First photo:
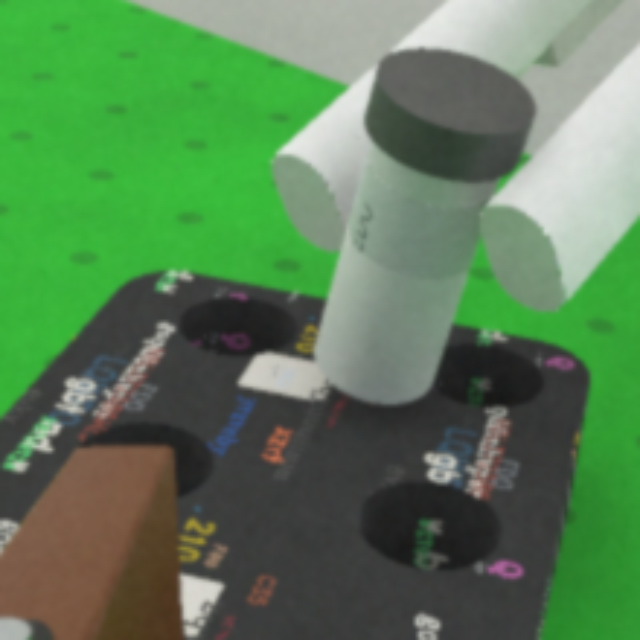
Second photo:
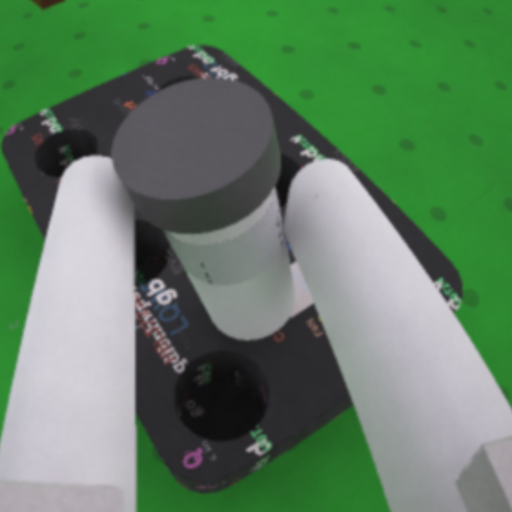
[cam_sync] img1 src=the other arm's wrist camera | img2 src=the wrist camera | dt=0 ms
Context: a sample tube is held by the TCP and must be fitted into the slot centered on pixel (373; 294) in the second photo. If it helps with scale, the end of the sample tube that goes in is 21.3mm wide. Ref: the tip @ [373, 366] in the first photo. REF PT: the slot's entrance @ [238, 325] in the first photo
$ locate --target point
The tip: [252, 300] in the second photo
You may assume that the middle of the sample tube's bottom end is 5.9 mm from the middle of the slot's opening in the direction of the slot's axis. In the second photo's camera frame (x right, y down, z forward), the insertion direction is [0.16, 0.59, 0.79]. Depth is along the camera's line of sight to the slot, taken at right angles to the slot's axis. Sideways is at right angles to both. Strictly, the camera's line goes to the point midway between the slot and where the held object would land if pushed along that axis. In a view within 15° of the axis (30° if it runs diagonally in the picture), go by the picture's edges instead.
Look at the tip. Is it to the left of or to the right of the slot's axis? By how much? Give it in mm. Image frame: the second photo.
Left, 29 mm
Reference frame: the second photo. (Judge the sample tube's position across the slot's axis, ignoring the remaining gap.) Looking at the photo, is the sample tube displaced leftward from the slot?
Yes
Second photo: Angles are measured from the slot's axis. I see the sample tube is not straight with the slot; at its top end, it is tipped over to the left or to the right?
It is tipped to the left.
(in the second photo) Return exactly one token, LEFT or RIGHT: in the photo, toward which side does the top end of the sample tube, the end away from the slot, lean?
LEFT
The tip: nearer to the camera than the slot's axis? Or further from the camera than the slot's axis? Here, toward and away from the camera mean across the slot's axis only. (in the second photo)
Nearer
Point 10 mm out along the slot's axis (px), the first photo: [240, 278]
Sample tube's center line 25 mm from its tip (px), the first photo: [407, 251]
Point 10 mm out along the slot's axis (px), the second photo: [383, 275]
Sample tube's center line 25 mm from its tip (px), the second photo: [231, 243]
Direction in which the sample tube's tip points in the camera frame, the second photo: [0.35, 0.57, 0.74]
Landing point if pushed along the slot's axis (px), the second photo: [250, 310]
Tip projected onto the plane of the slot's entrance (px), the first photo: [370, 395]
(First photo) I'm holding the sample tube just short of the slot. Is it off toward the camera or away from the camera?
It's off toward the camera.
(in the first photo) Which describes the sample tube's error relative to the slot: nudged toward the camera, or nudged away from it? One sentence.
It's nudged toward the camera.
